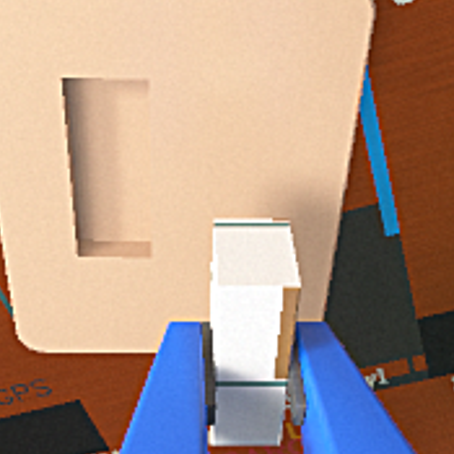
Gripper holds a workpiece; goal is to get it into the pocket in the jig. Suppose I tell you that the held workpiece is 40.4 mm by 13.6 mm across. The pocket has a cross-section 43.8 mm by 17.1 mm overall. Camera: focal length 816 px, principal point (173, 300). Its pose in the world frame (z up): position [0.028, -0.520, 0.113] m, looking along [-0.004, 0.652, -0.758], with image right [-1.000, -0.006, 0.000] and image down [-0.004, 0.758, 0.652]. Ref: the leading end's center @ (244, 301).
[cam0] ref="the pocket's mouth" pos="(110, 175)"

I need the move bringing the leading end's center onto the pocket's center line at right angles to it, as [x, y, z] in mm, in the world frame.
[27.6, -13.0, 0.0]
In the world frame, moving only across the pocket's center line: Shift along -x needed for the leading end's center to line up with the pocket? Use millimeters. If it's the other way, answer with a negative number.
-28
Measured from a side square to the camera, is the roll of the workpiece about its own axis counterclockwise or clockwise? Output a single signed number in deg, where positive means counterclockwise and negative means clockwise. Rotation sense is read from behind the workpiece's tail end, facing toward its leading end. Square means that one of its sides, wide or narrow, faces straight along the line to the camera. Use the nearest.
-8
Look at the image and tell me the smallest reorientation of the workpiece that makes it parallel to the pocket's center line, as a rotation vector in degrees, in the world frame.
[0, 0, 0]
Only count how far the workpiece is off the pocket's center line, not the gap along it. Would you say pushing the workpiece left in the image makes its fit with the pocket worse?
No
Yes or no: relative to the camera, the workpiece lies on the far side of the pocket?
Yes
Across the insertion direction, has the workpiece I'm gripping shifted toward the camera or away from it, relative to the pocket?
It has shifted away from the camera.
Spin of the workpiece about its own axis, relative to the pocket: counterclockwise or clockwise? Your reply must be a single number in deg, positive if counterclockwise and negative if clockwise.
0
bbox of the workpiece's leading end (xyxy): [209, 219, 285, 371]
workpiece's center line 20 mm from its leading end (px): (251, 373)
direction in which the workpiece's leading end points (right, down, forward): [0.00, -0.65, 0.76]
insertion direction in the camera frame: [0.00, -0.65, 0.76]
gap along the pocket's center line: 26 mm
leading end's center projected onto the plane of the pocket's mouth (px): (237, 226)
